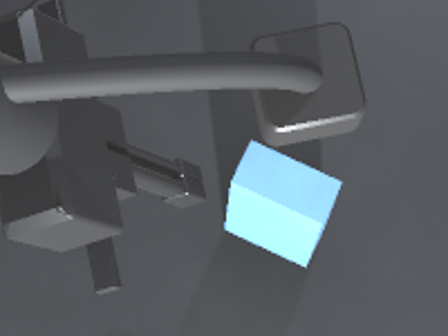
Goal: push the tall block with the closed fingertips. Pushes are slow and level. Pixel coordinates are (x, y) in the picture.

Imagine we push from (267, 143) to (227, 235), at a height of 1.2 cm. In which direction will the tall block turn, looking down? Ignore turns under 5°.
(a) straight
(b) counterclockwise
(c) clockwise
b
